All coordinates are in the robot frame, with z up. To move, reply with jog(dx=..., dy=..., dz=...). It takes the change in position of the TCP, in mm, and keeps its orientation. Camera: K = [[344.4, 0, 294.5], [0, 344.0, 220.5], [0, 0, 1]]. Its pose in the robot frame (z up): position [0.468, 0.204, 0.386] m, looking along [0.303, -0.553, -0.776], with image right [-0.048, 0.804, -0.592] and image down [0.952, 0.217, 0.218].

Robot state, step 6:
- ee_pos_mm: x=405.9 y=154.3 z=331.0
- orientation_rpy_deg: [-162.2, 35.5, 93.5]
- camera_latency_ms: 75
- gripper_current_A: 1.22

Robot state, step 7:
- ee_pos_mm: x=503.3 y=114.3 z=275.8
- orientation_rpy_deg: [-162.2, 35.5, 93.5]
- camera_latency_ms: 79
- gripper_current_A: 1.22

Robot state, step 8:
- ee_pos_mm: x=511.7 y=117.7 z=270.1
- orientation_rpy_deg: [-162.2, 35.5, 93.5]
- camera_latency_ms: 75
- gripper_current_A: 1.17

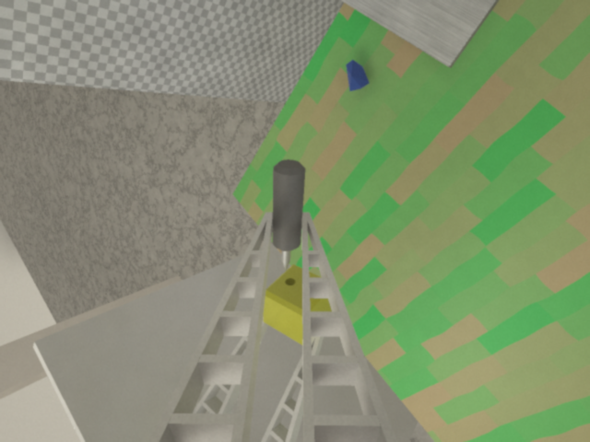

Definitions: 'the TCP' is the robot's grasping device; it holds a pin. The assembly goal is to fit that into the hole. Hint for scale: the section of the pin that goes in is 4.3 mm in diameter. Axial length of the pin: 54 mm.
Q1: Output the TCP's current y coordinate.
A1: 117.7
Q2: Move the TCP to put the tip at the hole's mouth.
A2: jog(dx=6.9, dy=1.0, dz=-3.0)
